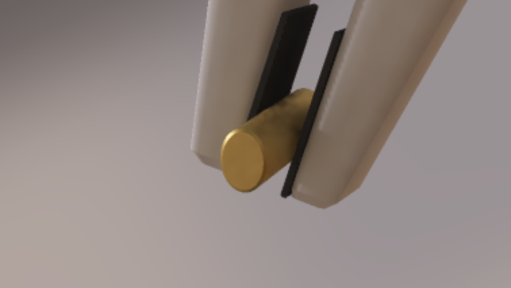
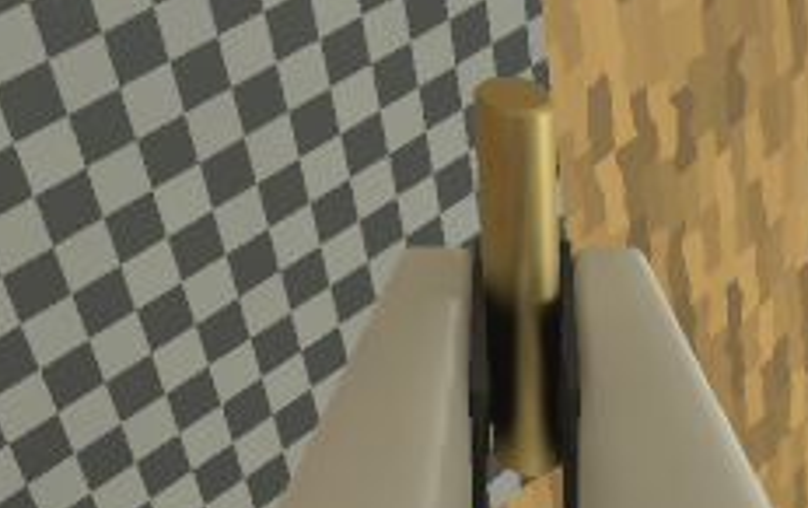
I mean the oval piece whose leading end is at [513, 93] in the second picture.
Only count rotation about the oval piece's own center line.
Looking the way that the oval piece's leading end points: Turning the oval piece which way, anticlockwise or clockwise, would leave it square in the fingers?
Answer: Anticlockwise

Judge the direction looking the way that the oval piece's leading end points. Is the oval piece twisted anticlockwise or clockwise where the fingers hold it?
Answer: Clockwise
